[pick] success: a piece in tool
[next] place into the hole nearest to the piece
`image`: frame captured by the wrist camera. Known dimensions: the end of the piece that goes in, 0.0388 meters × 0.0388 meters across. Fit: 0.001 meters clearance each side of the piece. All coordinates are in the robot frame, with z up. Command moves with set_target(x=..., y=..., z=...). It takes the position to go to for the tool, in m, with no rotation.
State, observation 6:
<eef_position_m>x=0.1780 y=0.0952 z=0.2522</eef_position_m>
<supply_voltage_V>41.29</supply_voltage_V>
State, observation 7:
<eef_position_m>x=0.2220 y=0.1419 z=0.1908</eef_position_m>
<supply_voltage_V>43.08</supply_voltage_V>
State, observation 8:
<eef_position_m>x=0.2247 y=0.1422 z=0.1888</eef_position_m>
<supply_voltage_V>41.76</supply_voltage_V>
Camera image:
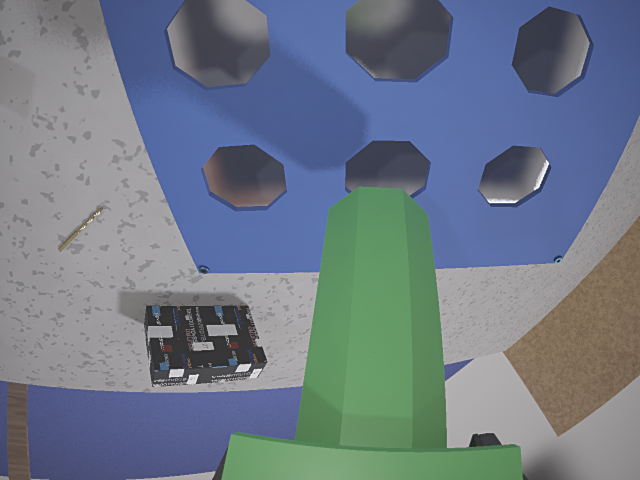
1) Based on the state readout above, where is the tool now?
x=0.2247 y=0.1422 z=0.1888
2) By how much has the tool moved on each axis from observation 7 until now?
x=0.0027 y=0.0003 z=-0.0020
